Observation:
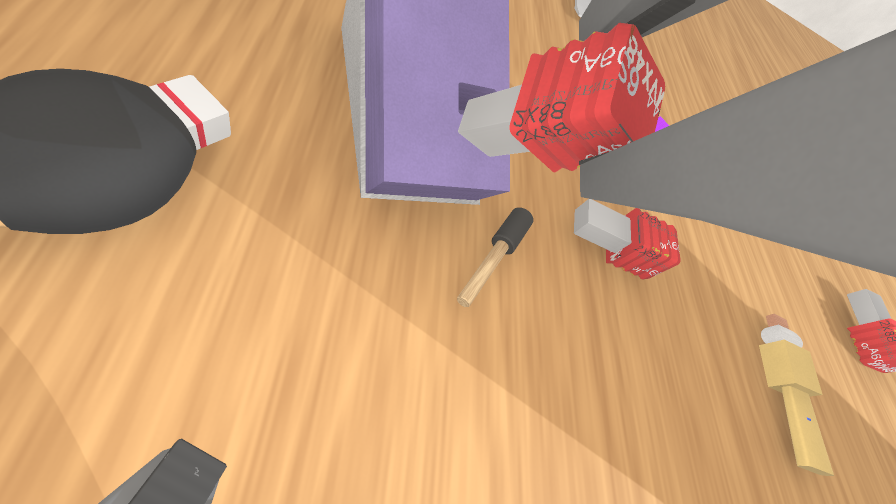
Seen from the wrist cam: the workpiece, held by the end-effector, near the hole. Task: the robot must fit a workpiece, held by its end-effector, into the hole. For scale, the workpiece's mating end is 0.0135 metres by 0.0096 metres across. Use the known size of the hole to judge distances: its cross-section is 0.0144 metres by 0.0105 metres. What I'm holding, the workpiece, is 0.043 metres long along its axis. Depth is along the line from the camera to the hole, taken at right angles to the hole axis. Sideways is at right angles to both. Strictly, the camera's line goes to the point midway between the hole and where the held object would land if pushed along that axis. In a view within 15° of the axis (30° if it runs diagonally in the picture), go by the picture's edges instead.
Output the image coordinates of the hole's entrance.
x=478, y=101
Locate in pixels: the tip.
x=478, y=129
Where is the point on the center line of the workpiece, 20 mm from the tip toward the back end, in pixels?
x=540, y=116
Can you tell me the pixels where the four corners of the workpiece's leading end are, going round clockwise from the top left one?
x=467, y=101, x=497, y=127, x=488, y=156, x=457, y=132
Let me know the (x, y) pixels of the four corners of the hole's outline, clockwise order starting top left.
x=458, y=81, x=496, y=89, x=496, y=120, x=458, y=113
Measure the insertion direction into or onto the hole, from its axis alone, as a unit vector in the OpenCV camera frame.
[-0.43, 0.01, 0.90]
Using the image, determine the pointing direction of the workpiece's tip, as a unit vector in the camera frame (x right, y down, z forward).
[-0.66, -0.09, 0.74]
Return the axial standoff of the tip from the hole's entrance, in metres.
0.0205
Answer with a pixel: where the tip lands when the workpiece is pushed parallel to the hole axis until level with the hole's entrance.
x=446, y=148
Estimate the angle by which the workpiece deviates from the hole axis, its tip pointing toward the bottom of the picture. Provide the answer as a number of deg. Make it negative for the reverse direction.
-14
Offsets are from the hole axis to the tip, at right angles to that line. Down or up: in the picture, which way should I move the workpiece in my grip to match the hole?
up
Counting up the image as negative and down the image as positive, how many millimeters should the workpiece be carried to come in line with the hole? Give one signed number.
-6.8 mm
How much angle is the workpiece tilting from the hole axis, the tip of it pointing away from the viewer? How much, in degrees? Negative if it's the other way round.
-10
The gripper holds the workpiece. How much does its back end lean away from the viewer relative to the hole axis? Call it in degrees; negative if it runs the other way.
10
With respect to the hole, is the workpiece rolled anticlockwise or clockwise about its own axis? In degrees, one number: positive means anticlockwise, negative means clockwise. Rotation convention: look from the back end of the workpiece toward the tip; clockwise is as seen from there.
-20
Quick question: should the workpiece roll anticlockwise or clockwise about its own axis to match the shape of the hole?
Anticlockwise
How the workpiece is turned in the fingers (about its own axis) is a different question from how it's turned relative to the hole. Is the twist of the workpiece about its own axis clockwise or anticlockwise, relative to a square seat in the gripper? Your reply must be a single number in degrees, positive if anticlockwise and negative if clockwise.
-19
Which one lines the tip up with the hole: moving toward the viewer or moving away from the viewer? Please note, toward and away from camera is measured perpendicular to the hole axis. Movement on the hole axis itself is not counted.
Away
